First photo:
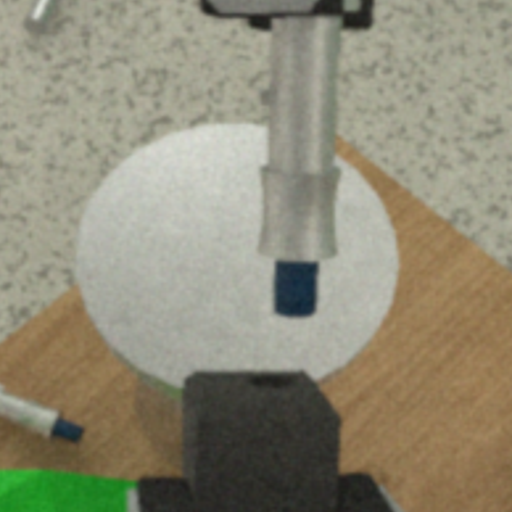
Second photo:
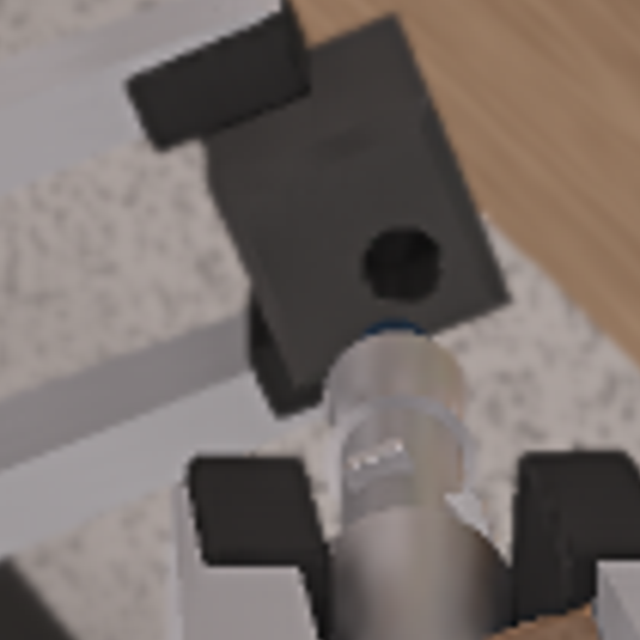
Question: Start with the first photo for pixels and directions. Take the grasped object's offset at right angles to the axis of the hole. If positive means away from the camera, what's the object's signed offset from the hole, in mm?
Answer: -2 mm
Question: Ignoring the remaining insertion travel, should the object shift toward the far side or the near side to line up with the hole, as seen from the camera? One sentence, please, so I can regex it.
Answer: It should shift toward the far side.
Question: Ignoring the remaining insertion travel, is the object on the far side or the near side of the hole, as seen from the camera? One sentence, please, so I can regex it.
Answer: It is on the near side.
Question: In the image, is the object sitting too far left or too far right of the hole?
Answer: Right
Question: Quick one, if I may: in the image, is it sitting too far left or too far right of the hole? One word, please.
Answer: right
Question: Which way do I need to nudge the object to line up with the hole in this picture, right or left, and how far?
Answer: Left, 3 mm
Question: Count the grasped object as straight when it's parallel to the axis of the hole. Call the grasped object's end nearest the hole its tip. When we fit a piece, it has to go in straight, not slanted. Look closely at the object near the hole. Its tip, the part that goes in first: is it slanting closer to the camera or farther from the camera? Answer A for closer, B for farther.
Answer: B
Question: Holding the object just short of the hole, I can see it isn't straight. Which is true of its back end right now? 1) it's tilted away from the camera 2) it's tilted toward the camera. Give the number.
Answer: 2
